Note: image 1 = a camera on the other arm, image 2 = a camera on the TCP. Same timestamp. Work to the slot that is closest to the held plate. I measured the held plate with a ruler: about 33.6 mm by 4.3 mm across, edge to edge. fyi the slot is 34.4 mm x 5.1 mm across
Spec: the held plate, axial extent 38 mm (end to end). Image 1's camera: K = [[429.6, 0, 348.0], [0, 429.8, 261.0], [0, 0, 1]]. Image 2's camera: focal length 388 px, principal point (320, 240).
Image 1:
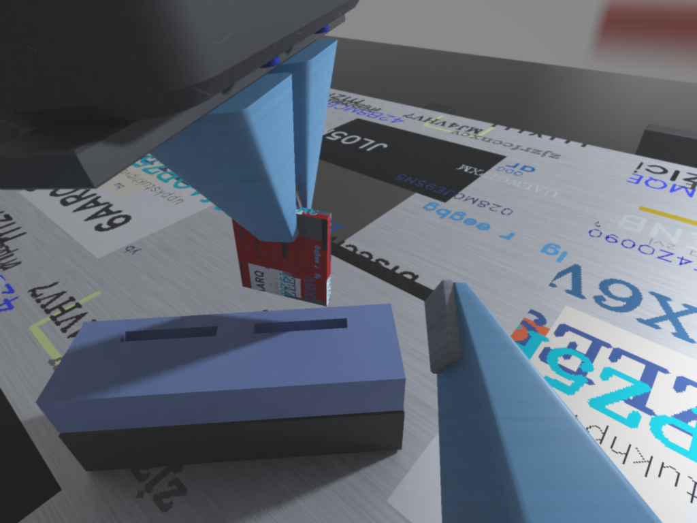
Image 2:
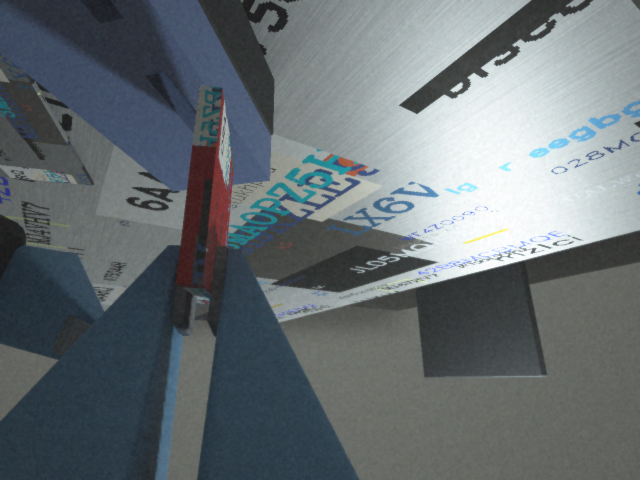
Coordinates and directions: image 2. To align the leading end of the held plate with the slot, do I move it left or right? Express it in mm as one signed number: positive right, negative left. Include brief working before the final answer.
Leading end at (220, 131), slot at (194, 122)
Gap along the axis ≈ 7.8 mm
Pushed straight in, it lands at (222, 103)
Its miss has a component of 26.1 px right
Scale that way ≈ 4.24 px/mm
Offset = 26.1 / 4.24 = 6.2 mm
Answer: -6.2
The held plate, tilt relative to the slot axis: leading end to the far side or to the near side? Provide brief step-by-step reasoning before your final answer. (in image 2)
If it were straight, the held plate would be seen about 56° from end-on
It's seen about 61° from end-on
Its rear end leans 61 - 56 = 5° to the far side, so its leading end points to the near side
Answer: near side
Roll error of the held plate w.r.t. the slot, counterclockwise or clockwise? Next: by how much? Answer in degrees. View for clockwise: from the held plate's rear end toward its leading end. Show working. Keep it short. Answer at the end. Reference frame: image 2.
Across its leading end, its midline runs from (210, 130) to (229, 132)
Matched to the slot, that would run from (211, 131) to (228, 130)
So it's rolled about 19° clockwise
Answer: clockwise, 19°
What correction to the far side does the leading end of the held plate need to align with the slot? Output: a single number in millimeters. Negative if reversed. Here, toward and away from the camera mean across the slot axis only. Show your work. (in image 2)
Image 2: leading end at (220, 131), slot at (194, 122)
Image 1: leading end at (285, 292), slot at (300, 325)
Let g be the gap along the axis, d the offset away from image 2's camera, and s the offset to the right in image 2
s ≈ 6.2 mm
In image 2 it looks 1.0 mm out along the axis: 0.82 g + 0.57 d - 0.02 s = 1.0
In image 1 it looks 12.9 mm out along the axis: 0.71 g - 0.42 d + 0.57 s = 12.9
Solving: g = 7.8 mm, d = -9.2 mm
Answer: 9.2
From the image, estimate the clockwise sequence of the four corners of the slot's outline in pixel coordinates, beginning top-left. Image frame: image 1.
(254, 323), (346, 318), (347, 327), (253, 333)
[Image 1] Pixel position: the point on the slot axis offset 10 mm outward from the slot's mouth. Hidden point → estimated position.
(298, 305)
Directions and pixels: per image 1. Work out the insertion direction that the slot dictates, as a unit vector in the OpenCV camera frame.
[0.03, 0.80, 0.60]
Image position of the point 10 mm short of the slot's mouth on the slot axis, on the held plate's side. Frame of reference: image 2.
(190, 156)
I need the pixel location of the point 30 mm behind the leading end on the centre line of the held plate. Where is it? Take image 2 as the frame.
(207, 257)
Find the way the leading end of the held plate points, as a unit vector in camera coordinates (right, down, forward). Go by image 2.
[0.02, -0.97, 0.26]
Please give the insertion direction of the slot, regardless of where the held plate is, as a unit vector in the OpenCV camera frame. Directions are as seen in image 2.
[-0.02, -0.94, 0.33]
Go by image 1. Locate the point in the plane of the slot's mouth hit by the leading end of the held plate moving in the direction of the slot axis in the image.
(288, 308)
